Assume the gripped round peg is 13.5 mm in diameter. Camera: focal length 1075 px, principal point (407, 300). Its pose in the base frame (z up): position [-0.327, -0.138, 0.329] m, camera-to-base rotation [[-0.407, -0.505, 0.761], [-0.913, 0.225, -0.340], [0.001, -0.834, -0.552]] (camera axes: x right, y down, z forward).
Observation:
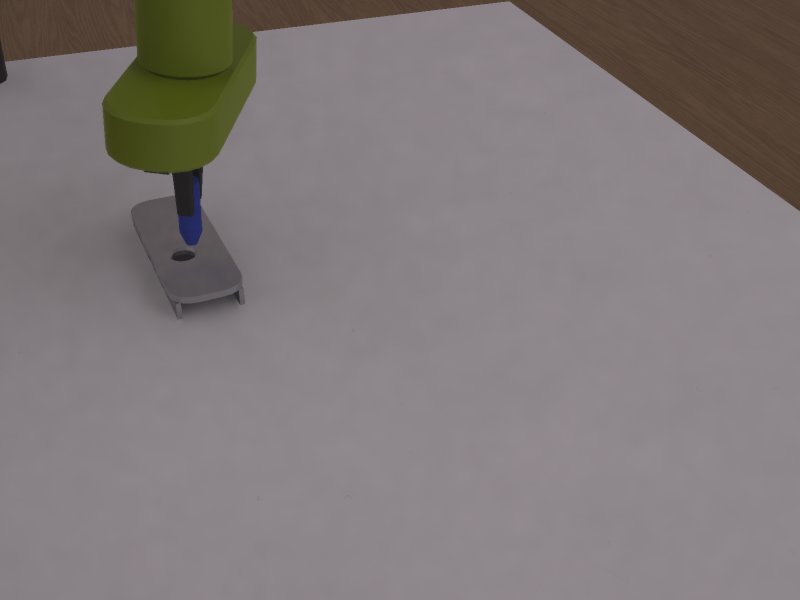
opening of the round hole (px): (183, 254)
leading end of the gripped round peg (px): (191, 242)
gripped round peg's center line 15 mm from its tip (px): (190, 220)
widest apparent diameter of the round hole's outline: 23 px
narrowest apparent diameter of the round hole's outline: 12 px
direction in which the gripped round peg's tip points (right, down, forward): [-0.04, 0.85, 0.53]
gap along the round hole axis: 8.2 mm
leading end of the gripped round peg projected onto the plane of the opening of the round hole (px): (193, 254)
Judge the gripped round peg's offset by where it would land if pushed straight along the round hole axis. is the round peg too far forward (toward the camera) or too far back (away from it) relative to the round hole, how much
too far forward, 2.1 mm
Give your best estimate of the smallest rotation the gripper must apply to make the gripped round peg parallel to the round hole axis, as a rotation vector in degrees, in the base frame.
[-3, 0, 0]
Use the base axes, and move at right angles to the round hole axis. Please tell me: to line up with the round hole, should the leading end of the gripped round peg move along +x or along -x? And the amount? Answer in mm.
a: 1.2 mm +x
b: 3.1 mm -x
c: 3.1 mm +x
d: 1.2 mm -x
c
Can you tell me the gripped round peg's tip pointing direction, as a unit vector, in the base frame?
[-0.01, 0.05, -1.00]
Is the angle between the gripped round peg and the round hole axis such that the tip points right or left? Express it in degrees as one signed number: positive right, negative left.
-2.6
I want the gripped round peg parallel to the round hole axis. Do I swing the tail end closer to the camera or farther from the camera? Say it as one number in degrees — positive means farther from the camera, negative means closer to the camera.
-0.9
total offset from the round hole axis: 6.4 mm
